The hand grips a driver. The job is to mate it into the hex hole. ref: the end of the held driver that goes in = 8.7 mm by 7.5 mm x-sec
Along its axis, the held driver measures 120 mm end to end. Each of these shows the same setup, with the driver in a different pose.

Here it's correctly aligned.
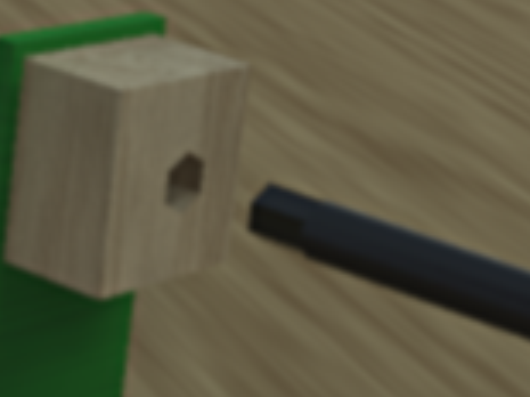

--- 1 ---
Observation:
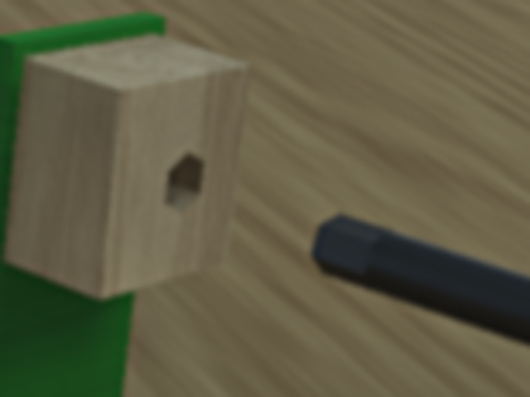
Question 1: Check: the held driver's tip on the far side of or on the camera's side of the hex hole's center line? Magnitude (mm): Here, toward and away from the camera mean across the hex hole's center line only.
Camera's side, 1 mm
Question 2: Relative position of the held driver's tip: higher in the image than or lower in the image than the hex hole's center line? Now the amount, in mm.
Lower, 1 mm
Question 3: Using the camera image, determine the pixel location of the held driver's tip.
[327, 242]

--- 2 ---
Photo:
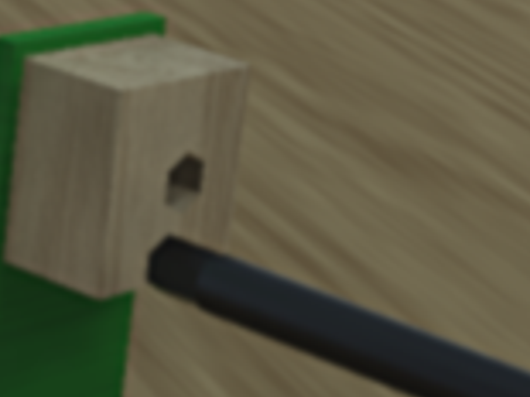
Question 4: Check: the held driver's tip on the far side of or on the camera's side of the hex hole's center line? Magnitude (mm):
Camera's side, 7 mm
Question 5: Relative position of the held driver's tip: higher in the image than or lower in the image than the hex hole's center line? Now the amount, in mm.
Lower, 12 mm
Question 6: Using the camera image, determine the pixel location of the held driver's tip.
[161, 261]

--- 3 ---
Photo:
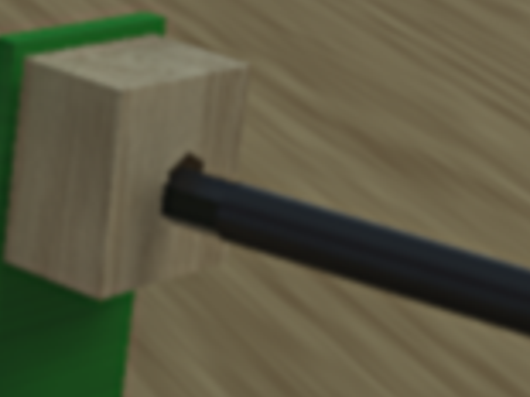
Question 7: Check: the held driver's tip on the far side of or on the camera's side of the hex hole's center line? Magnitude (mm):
Camera's side, 5 mm
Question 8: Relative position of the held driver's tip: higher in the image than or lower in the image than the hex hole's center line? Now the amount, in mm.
Lower, 2 mm
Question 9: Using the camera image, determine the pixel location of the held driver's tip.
[174, 194]

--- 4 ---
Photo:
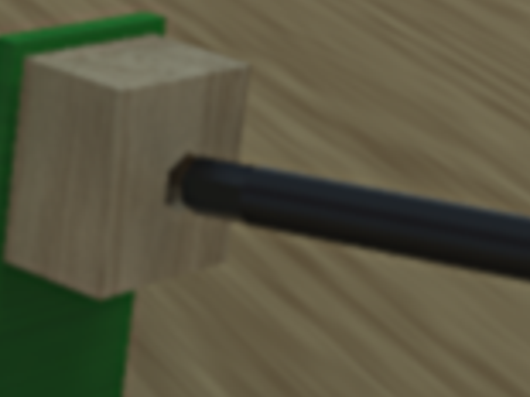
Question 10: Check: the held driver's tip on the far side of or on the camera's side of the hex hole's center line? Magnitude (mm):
Camera's side, 3 mm
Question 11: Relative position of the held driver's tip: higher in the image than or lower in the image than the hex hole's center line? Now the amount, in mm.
0 mm
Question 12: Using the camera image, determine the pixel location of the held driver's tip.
[193, 184]
